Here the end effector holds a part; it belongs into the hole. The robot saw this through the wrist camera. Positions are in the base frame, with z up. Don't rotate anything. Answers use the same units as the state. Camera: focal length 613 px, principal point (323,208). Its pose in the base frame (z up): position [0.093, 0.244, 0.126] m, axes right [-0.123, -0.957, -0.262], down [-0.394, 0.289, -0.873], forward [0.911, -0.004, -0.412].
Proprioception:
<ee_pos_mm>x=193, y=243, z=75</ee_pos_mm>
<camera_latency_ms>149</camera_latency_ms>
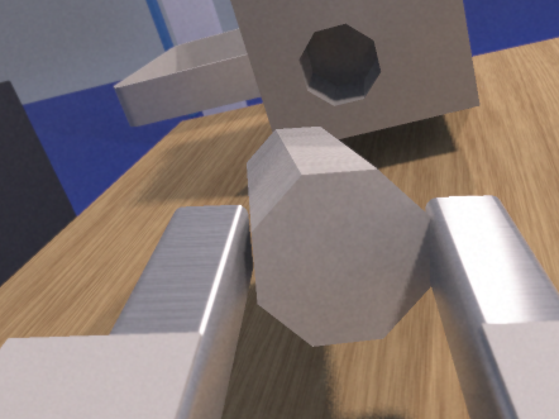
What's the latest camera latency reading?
149 ms
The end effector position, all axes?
x=193, y=243, z=75
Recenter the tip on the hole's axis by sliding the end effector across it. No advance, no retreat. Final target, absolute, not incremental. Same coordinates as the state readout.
x=191, y=232, z=86
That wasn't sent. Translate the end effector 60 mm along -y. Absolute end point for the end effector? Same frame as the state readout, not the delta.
x=193, y=183, z=75
